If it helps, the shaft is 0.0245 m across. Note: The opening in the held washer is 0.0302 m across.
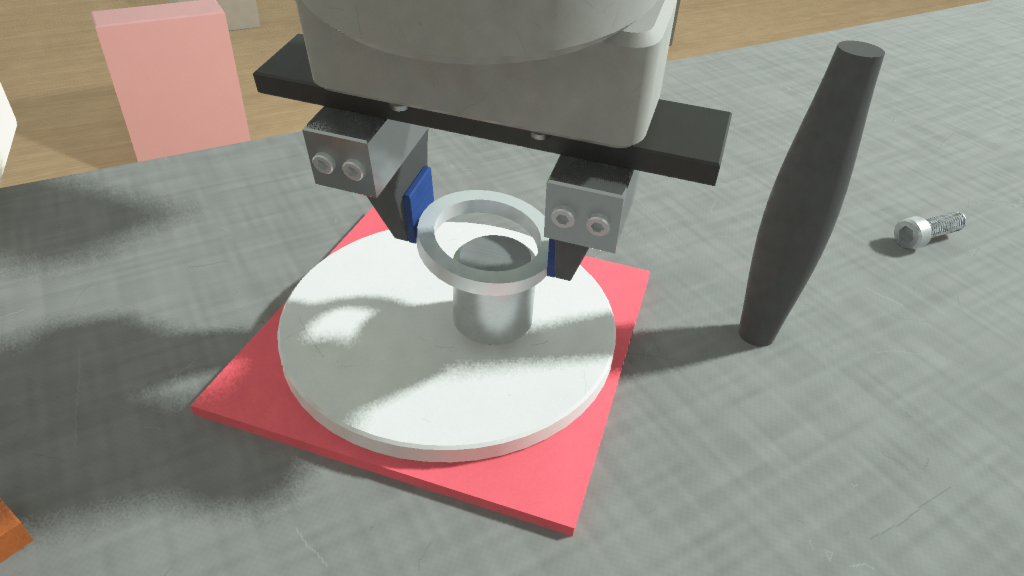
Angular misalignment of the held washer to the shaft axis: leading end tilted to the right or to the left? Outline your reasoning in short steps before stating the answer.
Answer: Leading end at (485, 246)
10 mm back along its center line: (490, 219)
If it were straight, that would be at (486, 217)
The difference has a component of 3.9 px to the right
At about 3.64 px/mm, that's 3.9 / 3.64 = 1.1 mm
Its tail end leans asin(1.1 / 10) = 6° that way, so its leading end points to the left
Answer: Left

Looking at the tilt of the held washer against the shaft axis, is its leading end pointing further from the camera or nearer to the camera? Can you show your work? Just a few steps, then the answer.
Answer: If it were straight, the held washer would be seen about 54° from end-on
It's seen about 49° from end-on
Its tail end leans 54 - 49 = 5° nearer to the camera, so its leading end points further from the camera
Answer: Further

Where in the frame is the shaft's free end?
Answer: (495, 255)

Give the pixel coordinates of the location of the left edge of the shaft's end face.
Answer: (459, 254)

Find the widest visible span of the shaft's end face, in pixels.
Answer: 71

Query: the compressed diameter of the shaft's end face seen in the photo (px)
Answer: 42

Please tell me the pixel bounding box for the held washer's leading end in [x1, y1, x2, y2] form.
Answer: [416, 203, 553, 296]

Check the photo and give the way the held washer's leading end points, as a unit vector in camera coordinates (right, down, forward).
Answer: [-0.16, 0.70, 0.70]

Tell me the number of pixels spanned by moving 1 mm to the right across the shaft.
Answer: 3.5

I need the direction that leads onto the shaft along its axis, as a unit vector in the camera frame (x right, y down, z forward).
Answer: [-0.05, 0.77, 0.63]

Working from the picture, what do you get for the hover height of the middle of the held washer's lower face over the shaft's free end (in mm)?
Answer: 3.3

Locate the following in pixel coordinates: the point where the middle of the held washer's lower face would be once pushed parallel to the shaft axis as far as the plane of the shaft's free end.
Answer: (485, 256)
